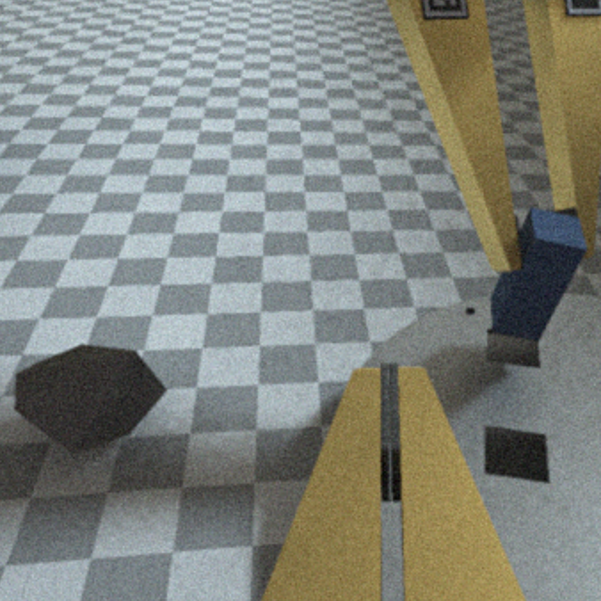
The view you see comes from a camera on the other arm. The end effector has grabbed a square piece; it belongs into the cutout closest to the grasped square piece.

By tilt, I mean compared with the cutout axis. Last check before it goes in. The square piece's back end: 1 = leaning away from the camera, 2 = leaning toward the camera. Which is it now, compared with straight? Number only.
2

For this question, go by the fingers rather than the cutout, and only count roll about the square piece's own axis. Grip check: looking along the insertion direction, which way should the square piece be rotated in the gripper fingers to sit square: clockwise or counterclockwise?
Counterclockwise

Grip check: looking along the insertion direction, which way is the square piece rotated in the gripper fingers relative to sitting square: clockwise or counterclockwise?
Clockwise

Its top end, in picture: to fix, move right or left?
left

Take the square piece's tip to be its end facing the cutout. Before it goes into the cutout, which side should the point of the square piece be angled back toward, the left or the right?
It should be angled back toward the right.

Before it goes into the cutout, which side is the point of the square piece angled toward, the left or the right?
It's angled toward the left.

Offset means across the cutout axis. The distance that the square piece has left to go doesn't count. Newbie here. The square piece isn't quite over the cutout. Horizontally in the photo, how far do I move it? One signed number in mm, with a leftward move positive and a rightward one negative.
-1.8 mm

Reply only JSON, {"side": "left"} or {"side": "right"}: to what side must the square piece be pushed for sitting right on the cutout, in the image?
{"side": "right"}
